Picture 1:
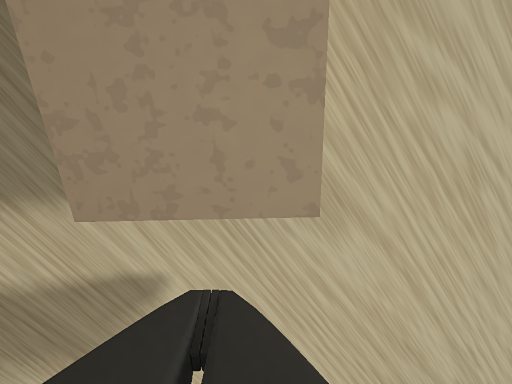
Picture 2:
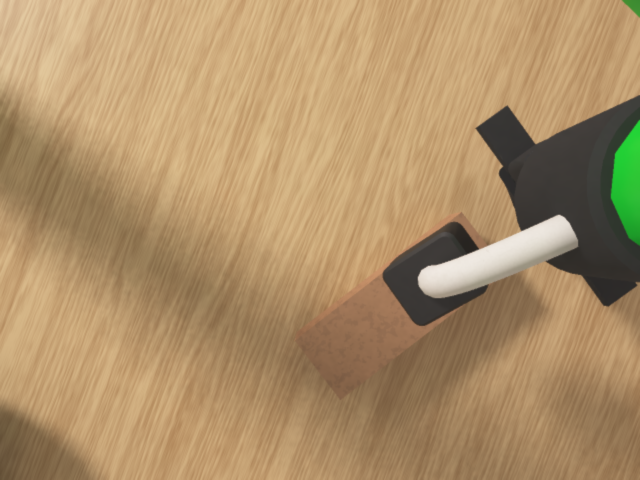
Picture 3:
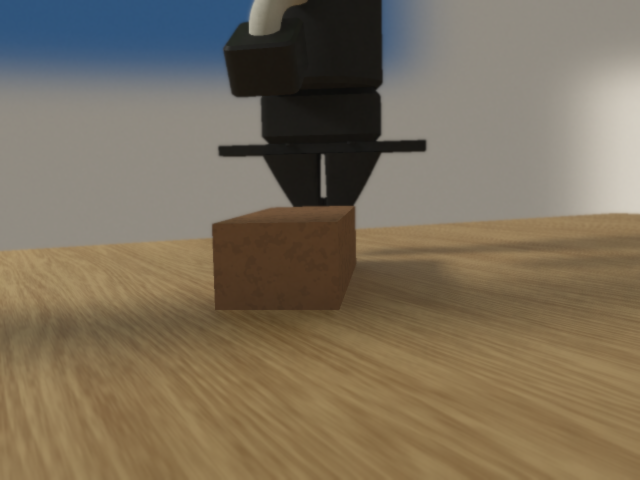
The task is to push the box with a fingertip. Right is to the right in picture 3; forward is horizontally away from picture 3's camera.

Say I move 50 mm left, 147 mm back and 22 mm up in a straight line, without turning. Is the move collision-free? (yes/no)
no
